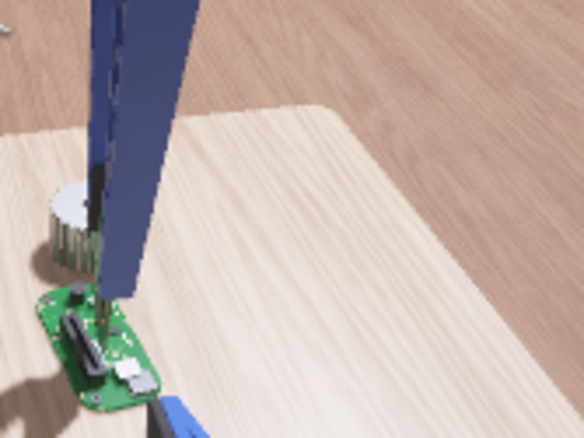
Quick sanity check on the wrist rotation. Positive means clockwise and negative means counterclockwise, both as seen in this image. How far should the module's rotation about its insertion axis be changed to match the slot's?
-15°
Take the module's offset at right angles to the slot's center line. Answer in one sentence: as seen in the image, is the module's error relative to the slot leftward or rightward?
Its error is rightward.
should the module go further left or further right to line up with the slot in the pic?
further left
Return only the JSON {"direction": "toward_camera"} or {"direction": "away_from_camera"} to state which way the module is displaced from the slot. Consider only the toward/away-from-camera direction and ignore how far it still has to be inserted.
{"direction": "toward_camera"}
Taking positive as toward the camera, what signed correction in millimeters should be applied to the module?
-2.9 mm
